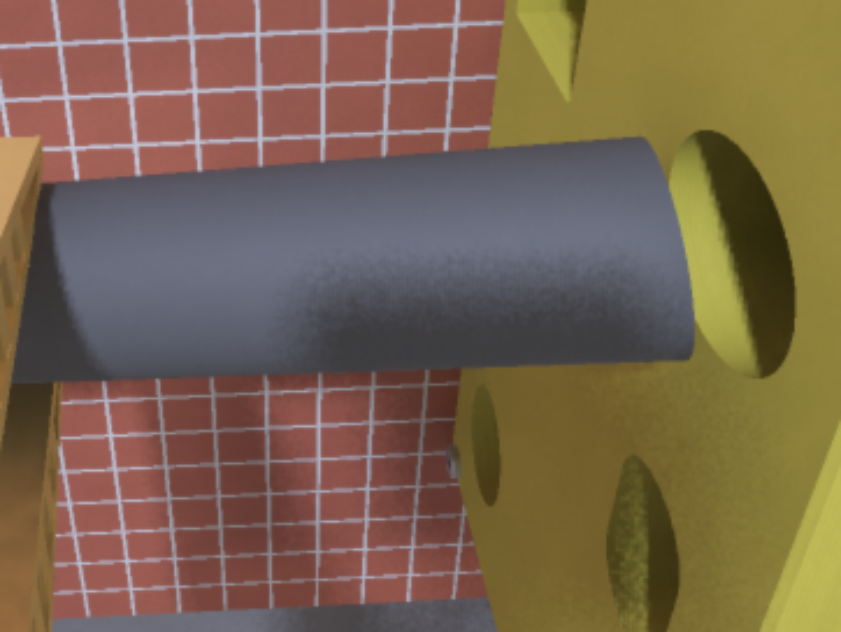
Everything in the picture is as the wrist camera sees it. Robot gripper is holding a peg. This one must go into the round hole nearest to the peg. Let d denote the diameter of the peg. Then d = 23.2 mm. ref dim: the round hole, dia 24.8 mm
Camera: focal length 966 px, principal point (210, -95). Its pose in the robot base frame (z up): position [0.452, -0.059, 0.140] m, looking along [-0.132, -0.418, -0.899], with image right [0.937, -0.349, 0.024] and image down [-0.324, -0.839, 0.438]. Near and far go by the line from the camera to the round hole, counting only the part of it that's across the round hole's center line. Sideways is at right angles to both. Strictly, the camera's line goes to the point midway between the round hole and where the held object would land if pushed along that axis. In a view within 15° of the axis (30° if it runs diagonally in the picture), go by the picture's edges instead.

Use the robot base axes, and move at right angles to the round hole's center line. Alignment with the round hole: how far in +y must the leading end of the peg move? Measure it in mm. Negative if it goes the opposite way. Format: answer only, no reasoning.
2.1
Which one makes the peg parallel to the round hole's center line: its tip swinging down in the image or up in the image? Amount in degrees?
down, 1 degree
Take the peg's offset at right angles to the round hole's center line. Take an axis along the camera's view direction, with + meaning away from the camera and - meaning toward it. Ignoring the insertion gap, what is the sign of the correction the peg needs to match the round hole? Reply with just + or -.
-
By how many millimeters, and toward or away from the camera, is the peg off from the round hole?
3.7 mm away from the camera.
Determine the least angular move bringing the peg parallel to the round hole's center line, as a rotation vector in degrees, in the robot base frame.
[3, 8, -10]
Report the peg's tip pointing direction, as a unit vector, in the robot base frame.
[0.98, -0.15, 0.14]
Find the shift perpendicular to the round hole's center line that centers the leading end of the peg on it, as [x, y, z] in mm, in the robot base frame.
[0.7, 2.1, 3.1]
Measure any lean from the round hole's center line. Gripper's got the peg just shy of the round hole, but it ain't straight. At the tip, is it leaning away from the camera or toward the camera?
Toward
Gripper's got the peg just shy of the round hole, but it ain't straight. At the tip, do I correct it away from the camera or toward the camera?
Away
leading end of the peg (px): (660, 244)
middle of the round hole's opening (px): (724, 249)
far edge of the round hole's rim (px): (672, 251)
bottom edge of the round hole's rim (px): (751, 378)
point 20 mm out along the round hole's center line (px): (536, 257)
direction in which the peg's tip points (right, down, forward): [0.97, -0.13, -0.20]
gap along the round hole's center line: 5.0 mm
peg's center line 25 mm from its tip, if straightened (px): (433, 253)
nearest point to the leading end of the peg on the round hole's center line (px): (677, 251)
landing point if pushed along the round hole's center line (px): (705, 242)
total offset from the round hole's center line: 3.8 mm
